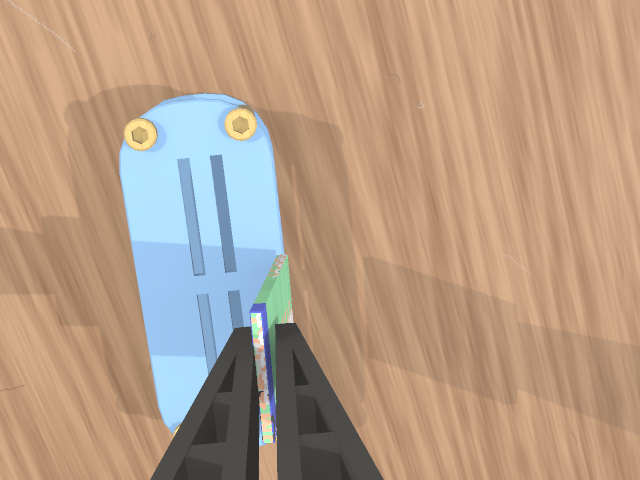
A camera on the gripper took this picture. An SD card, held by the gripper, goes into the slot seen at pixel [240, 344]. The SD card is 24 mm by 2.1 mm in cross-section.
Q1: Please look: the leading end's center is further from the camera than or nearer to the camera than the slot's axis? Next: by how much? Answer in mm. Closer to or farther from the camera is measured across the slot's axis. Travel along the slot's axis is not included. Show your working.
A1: Leading end at (287, 310), slot at (240, 344)
Gap along the axis ≈ 2.3 mm
Pushed straight in, it lands at (287, 306)
Its miss has a component of 39.0 px nearer to the camera
Scale that way ≈ 4.46 px/mm
Offset = 39.0 / 4.46 = 8.7 mm
=> Nearer, 8.7 mm
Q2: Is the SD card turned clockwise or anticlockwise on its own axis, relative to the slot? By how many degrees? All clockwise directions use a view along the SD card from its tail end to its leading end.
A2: Clockwise, 1°
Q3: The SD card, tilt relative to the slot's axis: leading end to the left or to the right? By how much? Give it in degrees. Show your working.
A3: Leading end at (287, 310)
30 mm back along its center line: (264, 374)
If it were straight, that would be at (291, 372)
The difference has a component of 27.4 px to the left
At about 5.94 px/mm, that's 27.4 / 5.94 = 4.6 mm
Its tail end leans asin(4.6 / 30) = 9° that way, so its leading end points to the right
=> Right, 9°
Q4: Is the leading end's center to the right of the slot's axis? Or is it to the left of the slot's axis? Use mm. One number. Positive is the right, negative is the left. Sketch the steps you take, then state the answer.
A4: Leading end at (287, 310), slot at (240, 344)
Gap along the axis ≈ 2.3 mm
Pushed straight in, it lands at (287, 306)
Its miss has a component of 45.9 px to the right
Scale that way ≈ 4.78 px/mm
Offset = 45.9 / 4.78 = 9.6 mm
=> +9.6
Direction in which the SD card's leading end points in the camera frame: [0.09, -0.27, 0.96]
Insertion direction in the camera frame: [-0.06, -0.26, 0.96]
